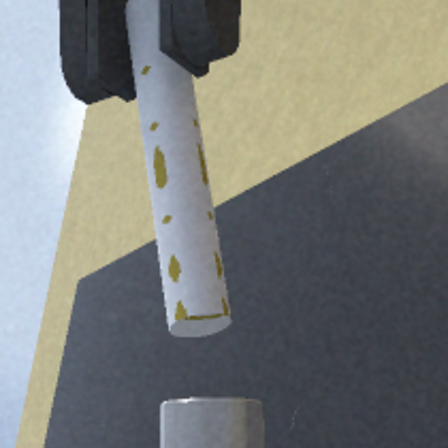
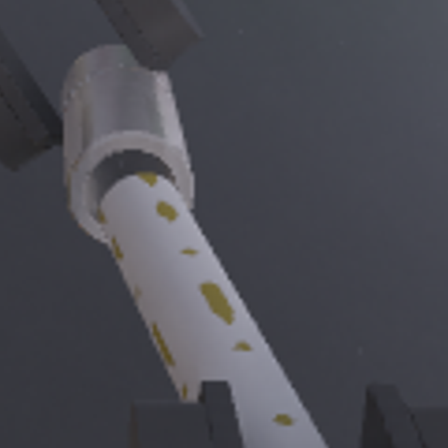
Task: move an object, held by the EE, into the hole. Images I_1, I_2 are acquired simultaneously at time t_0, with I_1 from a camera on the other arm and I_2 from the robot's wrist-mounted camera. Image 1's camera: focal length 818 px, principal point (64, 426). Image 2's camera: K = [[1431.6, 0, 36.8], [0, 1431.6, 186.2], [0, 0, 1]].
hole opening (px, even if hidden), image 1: (211, 401)
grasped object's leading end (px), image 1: (200, 325)
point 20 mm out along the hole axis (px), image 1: (209, 245)
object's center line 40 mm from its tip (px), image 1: (159, 55)
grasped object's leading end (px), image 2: (139, 210)
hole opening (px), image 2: (130, 192)
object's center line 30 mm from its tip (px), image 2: (246, 414)
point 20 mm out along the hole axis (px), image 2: (143, 286)
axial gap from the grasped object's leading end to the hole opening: 9 mm
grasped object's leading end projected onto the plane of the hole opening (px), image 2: (133, 171)
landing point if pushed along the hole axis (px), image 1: (200, 400)

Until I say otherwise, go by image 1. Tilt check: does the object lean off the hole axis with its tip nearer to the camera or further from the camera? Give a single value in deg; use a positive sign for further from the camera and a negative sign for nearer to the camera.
-11

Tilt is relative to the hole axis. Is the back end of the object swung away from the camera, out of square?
Yes

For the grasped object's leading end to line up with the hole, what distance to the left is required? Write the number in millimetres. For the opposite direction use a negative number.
-1

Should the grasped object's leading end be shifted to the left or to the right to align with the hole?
right

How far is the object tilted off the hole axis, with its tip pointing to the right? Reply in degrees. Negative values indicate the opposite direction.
7

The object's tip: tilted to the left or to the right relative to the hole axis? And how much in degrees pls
right, 7°

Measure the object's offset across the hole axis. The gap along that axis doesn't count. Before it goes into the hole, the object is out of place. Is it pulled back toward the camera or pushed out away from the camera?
Pulled back
